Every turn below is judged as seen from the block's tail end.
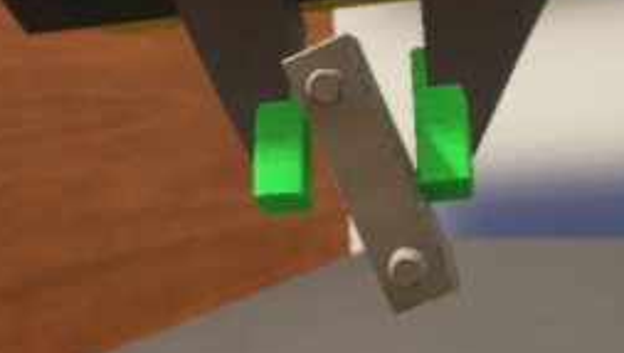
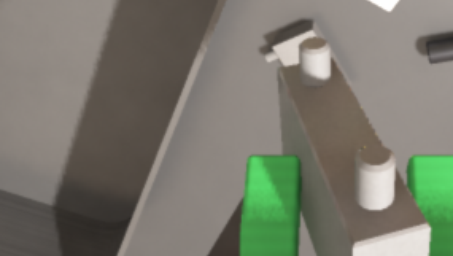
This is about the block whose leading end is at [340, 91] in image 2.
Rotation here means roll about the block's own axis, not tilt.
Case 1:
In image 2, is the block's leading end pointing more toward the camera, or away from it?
toward

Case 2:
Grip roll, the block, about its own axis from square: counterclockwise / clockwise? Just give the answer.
clockwise

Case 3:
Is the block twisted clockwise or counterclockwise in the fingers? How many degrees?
clockwise, 19 deg
